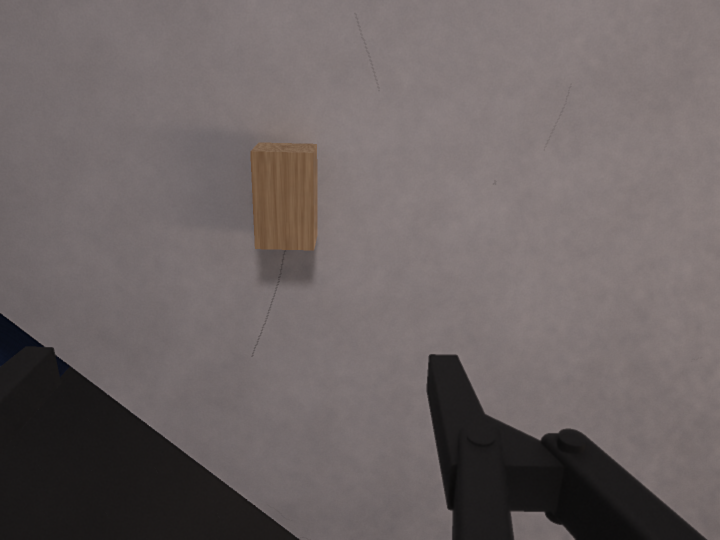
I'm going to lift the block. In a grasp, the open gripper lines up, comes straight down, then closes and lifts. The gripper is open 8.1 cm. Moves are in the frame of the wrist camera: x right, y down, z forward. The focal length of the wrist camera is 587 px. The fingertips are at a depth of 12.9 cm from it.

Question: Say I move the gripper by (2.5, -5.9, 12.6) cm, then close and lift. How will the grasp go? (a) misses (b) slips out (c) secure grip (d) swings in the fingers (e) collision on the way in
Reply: e

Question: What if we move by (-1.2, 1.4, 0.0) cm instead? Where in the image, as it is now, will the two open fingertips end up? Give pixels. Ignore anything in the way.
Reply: (1, 429) and (371, 435)

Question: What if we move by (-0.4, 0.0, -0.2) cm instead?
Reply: (34, 367) and (411, 374)

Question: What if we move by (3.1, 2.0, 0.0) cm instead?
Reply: (200, 457) and (570, 464)
